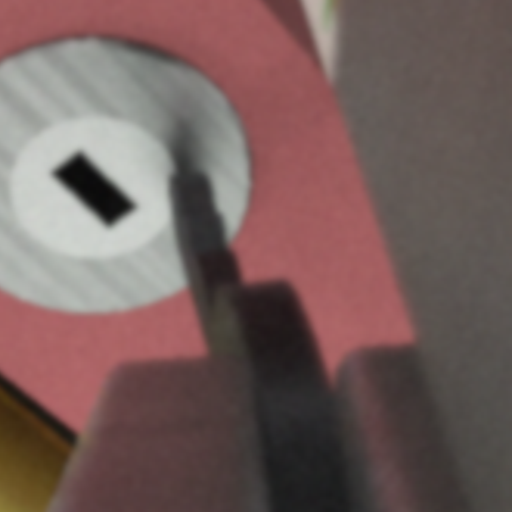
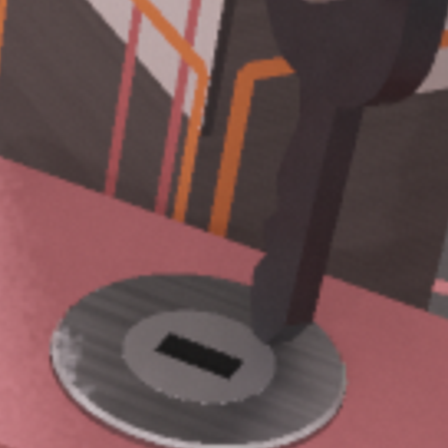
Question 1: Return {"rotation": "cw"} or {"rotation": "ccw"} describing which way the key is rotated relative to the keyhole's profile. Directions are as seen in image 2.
{"rotation": "cw"}
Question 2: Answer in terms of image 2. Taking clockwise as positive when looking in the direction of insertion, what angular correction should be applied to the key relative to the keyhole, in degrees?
-37°
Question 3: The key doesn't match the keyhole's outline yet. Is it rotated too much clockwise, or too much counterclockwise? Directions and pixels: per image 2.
It's rotated too much clockwise.
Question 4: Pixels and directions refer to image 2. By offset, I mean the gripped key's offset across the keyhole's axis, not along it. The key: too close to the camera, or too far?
Too far
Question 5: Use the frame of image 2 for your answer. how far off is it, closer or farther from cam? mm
farther, 3.9 mm
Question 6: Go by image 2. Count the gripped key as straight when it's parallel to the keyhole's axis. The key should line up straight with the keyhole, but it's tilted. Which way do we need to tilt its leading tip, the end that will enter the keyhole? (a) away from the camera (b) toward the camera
a
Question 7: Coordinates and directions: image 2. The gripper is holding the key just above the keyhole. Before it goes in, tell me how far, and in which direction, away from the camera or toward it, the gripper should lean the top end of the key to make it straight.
6 degrees, toward the camera
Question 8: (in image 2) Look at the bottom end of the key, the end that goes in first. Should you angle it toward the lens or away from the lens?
away
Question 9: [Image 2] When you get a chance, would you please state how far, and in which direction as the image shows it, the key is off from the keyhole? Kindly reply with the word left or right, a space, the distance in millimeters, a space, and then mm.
right 5.3 mm
